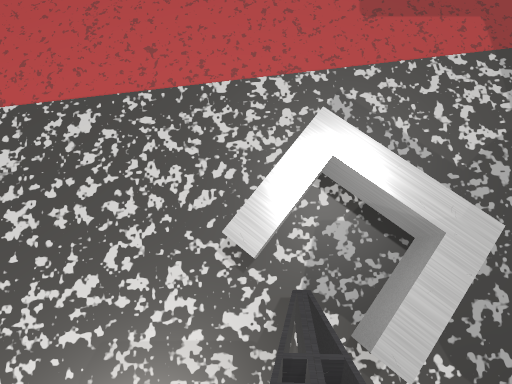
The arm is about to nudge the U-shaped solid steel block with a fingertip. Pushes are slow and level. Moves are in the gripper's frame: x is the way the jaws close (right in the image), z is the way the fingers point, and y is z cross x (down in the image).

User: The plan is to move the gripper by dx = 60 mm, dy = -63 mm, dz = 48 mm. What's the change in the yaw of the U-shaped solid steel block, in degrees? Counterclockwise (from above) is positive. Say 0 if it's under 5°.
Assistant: 0

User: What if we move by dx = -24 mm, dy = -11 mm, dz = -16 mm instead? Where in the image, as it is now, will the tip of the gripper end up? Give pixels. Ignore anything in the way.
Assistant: (237, 313)

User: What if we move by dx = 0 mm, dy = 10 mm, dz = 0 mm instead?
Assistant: (299, 321)
